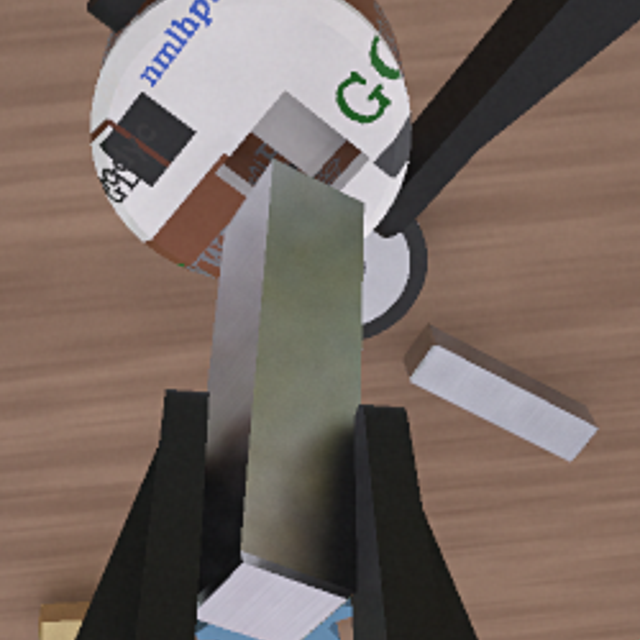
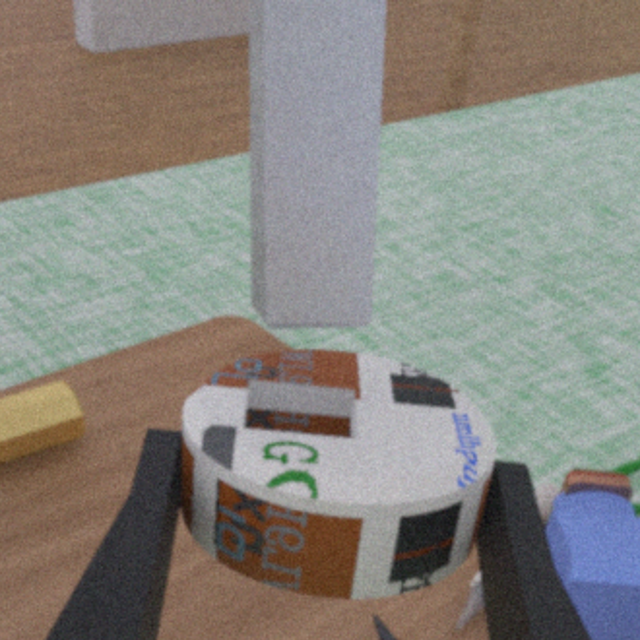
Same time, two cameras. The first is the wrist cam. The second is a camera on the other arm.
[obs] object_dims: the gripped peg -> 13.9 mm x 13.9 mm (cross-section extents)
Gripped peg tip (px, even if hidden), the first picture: [293, 213]
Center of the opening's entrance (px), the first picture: [292, 165]
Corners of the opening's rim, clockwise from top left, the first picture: [285, 89], [370, 158], [299, 235], [214, 173]
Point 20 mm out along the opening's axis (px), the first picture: [294, 237]
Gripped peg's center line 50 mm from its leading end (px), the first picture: [274, 506]
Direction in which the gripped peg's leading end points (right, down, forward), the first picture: [0.06, -0.82, 0.57]
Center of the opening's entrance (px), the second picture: [301, 408]
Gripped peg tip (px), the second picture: [308, 319]
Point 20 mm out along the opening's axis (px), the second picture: [315, 268]
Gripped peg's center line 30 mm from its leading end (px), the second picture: [313, 67]
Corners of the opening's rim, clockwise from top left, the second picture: [248, 379], [354, 389], [357, 439], [242, 428]
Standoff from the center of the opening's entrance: 13.1 mm
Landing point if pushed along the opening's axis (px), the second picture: [299, 407]
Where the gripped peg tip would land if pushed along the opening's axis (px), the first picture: [292, 167]
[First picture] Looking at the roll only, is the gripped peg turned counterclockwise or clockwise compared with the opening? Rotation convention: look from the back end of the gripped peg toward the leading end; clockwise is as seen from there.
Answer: Counterclockwise
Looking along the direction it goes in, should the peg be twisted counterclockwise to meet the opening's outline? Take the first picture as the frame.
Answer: No.
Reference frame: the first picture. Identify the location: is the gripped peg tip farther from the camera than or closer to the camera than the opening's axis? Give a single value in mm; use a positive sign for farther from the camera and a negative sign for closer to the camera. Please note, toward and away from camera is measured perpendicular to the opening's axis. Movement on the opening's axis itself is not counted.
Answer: 0.2
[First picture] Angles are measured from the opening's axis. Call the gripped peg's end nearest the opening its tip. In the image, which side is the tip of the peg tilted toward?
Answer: Right
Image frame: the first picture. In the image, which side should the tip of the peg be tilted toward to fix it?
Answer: Left
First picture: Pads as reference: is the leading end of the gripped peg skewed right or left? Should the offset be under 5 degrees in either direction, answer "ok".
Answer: ok
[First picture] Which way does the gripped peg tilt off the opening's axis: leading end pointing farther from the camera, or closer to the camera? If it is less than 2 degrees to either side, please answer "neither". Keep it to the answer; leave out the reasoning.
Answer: Closer
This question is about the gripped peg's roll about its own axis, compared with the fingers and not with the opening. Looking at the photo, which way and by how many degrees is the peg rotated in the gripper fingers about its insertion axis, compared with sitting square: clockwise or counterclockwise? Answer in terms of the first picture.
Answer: clockwise, 23°
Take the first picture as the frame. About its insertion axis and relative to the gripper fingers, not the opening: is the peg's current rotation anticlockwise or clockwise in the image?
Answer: clockwise
